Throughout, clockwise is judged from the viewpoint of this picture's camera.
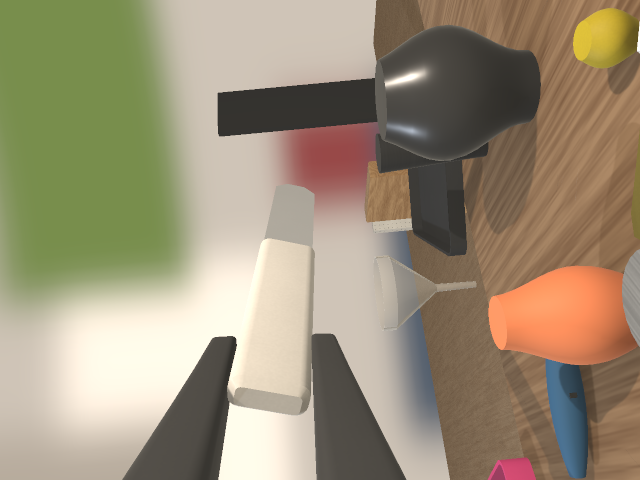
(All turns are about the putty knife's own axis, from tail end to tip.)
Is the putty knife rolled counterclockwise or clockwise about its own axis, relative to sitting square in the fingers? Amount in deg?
clockwise, 13°
